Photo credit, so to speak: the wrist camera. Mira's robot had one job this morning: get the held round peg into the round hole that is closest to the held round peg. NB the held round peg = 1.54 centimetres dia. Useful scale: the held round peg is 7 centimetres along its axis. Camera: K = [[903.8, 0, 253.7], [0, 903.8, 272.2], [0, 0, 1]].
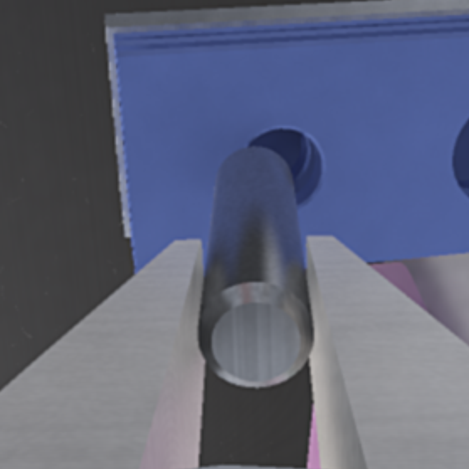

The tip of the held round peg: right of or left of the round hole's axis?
Left

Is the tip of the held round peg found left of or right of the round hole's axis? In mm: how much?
Left, 7.0 mm

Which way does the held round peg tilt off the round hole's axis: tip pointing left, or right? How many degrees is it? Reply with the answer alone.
Right, 10°

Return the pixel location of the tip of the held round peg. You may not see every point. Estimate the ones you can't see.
(254, 181)

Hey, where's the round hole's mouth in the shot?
(281, 170)

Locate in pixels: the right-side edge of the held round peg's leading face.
(282, 181)

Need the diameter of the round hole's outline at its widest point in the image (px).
85 px

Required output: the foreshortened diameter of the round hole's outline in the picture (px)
80 px

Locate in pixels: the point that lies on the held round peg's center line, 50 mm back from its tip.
(255, 281)

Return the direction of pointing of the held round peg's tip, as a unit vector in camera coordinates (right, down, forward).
[0.00, -0.39, 0.92]

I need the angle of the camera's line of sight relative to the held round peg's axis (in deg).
17°

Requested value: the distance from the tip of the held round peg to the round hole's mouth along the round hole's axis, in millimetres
7.3 mm

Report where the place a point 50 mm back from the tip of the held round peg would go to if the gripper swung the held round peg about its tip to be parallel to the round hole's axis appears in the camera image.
(310, 278)

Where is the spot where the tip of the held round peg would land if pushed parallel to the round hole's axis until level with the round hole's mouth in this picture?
(248, 171)
